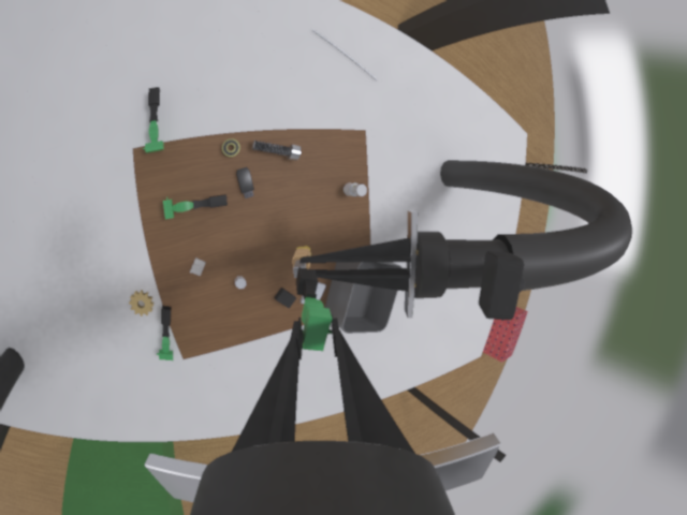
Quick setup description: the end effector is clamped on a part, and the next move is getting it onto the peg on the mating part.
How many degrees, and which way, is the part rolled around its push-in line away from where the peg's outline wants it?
17° clockwise.
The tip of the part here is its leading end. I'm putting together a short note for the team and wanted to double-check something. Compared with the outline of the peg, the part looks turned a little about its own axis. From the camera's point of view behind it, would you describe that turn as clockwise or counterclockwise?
Clockwise
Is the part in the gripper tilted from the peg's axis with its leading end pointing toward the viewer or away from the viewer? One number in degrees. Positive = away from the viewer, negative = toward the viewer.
-4
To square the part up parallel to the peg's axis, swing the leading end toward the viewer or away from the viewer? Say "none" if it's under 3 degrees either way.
away
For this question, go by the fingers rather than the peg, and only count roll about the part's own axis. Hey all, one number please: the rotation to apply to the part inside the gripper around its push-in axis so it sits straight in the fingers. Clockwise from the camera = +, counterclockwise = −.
-17°
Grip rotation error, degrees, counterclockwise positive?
-17°
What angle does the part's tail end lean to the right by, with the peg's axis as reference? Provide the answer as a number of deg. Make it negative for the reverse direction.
+8
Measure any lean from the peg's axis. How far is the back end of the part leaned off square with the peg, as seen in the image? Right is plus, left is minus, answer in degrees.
8°
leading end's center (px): (305, 276)
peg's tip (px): (299, 272)
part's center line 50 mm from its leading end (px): (310, 302)
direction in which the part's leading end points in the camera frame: [-0.20, -0.33, 0.92]
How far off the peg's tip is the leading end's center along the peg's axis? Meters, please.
Hard to tell at this size: probably 0.0000 to 0.0230 m. A closer look would settle it.
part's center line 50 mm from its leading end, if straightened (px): (302, 296)
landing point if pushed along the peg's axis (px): (305, 272)
